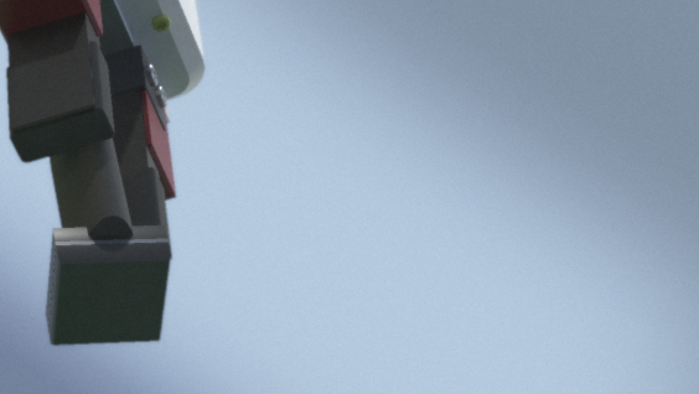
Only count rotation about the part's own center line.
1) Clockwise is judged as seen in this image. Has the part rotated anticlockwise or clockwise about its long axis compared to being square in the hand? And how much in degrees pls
Clockwise, 24°

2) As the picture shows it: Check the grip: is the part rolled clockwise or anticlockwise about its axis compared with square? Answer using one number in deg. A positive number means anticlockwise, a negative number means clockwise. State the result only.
-24

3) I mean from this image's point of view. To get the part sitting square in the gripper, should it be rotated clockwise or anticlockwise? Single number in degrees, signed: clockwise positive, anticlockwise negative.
-24

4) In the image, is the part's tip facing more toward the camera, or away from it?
Toward
